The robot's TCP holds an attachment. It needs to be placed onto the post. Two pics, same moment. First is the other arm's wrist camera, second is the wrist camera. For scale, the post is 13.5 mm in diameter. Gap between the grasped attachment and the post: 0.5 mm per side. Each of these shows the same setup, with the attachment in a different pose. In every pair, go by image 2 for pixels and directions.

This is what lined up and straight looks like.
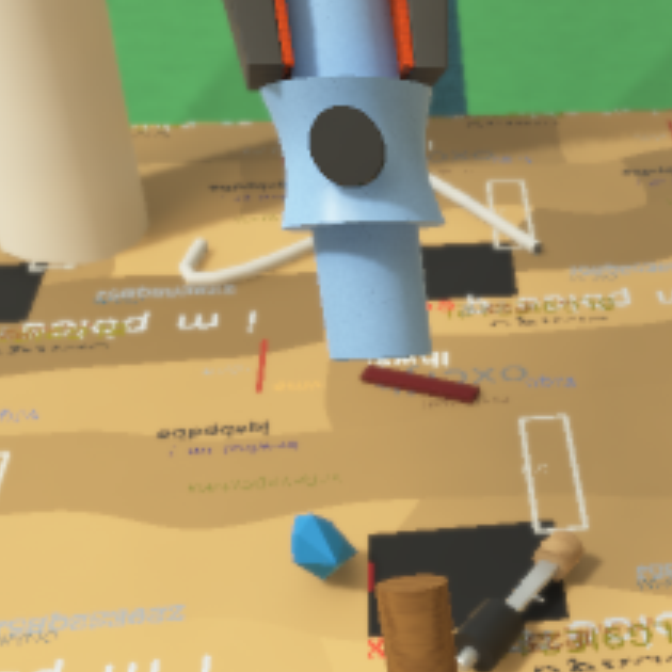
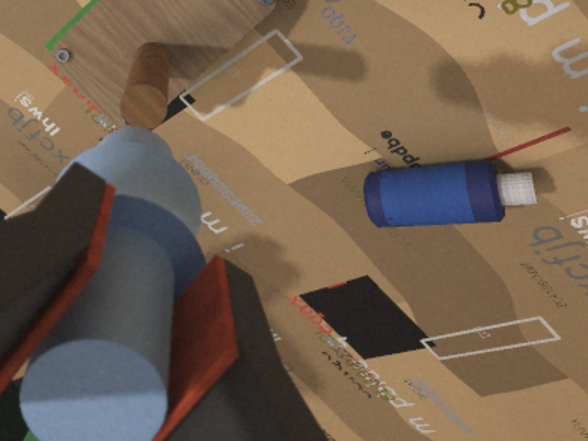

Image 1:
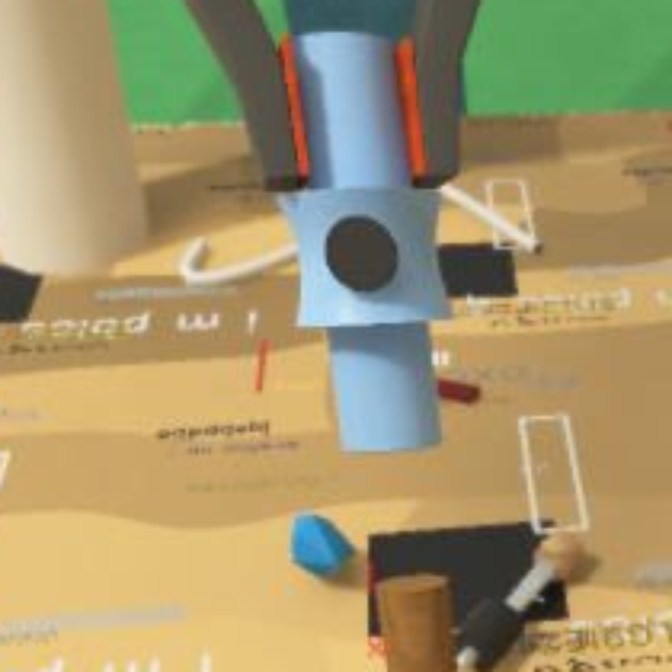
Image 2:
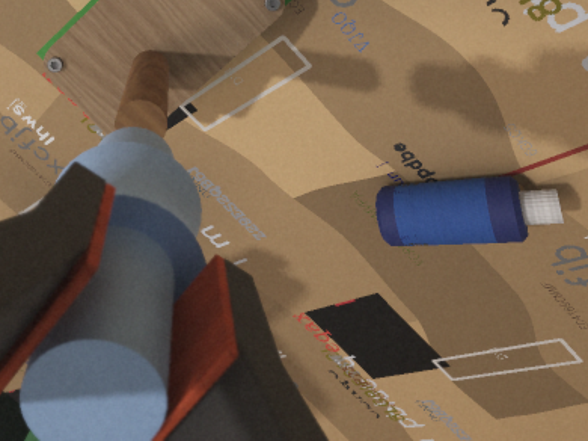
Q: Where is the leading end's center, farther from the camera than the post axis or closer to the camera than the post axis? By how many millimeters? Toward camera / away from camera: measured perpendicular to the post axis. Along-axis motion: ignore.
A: 0.2 mm farther

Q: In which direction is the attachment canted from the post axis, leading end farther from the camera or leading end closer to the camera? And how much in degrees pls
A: 0°

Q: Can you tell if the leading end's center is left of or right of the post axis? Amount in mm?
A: 0.1 mm left

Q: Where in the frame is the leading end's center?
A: [133, 165]

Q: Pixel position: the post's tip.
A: [140, 125]
